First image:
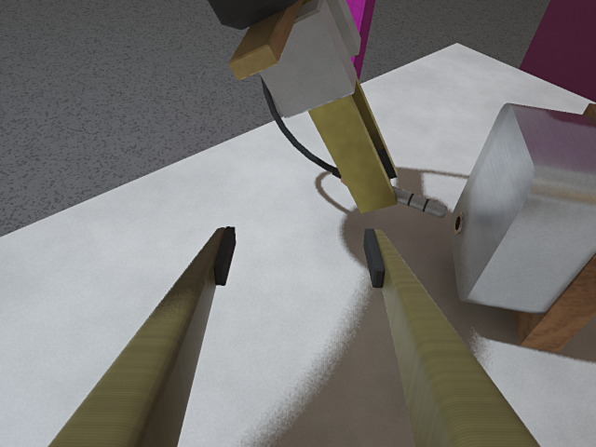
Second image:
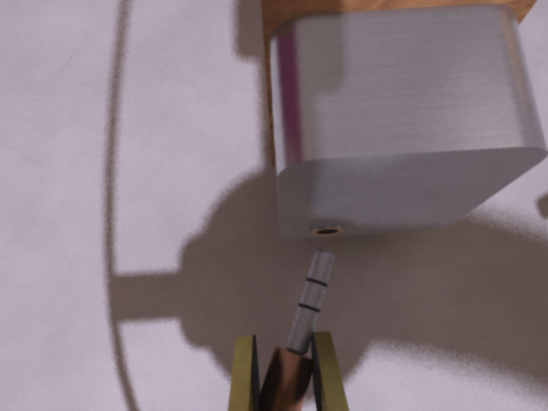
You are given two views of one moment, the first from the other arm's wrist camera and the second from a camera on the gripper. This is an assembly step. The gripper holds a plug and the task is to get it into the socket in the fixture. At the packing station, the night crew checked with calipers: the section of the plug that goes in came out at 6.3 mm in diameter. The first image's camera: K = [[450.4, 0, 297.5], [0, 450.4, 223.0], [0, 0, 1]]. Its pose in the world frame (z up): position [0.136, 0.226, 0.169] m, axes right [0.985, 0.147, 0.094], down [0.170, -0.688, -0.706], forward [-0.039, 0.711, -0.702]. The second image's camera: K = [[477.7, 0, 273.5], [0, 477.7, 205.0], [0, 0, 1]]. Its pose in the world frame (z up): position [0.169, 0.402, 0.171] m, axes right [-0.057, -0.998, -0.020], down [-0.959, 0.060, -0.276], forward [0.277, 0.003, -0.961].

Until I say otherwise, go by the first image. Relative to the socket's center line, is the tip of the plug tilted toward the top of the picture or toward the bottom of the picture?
down

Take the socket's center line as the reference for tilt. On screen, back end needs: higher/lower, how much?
Lower, 11.5°

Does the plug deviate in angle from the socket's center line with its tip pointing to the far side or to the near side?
near side

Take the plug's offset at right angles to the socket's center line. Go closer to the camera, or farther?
Farther.

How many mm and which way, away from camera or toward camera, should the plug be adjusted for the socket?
1.6 mm away from the camera.

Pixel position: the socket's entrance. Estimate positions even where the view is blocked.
(457, 223)

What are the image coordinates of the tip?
(445, 212)

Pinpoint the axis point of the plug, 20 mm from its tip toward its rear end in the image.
(404, 197)

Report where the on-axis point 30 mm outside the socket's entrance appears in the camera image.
(394, 212)

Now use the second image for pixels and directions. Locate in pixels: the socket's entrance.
(327, 231)

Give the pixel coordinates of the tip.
(326, 251)

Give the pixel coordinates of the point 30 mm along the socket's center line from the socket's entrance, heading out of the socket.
(336, 333)

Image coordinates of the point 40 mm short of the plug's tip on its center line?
(284, 388)

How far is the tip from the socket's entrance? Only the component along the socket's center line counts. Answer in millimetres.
6.8 mm

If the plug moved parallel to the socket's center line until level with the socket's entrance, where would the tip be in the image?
(324, 229)

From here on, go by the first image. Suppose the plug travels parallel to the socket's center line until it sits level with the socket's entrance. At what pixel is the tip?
(460, 215)
